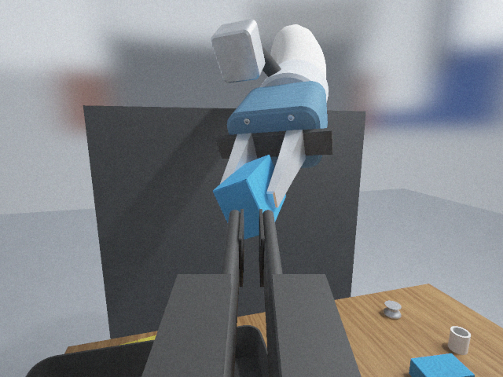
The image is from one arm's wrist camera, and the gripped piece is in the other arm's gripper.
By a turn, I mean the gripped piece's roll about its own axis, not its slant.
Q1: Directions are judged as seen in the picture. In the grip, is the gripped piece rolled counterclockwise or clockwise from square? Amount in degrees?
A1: counterclockwise, 17 deg
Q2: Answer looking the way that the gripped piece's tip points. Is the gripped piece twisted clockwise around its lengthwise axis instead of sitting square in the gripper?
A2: yes
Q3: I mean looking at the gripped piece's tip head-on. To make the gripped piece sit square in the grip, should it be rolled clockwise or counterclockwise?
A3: clockwise
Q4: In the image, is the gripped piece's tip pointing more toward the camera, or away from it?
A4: toward
